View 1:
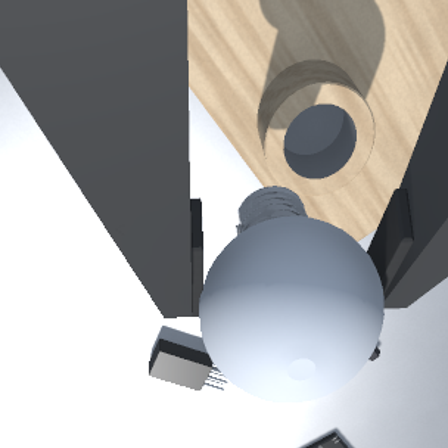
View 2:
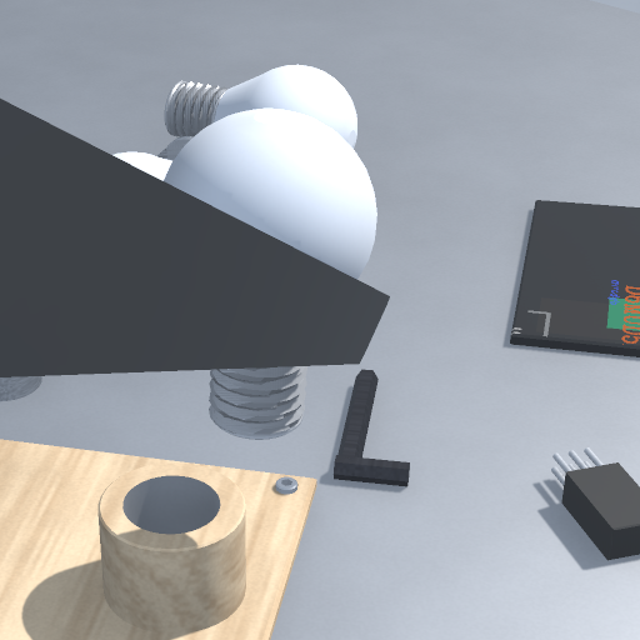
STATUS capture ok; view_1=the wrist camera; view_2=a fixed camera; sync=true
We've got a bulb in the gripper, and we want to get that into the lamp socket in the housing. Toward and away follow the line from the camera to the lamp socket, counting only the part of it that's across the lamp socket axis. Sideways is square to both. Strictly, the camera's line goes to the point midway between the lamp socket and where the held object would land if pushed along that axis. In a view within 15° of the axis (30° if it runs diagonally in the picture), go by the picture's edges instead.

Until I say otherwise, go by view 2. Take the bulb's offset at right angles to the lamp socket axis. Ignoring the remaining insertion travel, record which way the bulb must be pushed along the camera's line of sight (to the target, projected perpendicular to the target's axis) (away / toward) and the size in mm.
Away, 6.2 mm
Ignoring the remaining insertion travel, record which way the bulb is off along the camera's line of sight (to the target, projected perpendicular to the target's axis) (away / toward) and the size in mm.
Toward, 6.2 mm
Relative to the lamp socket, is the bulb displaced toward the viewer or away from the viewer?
Toward the viewer
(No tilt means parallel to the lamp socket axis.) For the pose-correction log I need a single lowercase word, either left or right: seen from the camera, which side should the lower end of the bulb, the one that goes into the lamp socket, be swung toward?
right
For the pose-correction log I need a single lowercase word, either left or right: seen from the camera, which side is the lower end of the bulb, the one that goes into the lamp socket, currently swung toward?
left
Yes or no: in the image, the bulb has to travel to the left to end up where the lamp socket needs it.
Yes
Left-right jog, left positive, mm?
15.8 mm
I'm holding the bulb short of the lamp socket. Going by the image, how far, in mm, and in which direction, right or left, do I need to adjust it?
15.8 mm, left
